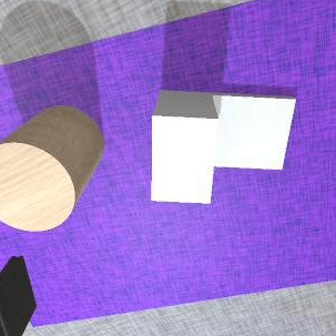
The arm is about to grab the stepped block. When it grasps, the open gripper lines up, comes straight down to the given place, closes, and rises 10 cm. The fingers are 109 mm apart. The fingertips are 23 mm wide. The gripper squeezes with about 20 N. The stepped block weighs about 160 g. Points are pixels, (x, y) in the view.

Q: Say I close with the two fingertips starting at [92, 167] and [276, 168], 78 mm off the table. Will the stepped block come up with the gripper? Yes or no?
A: No
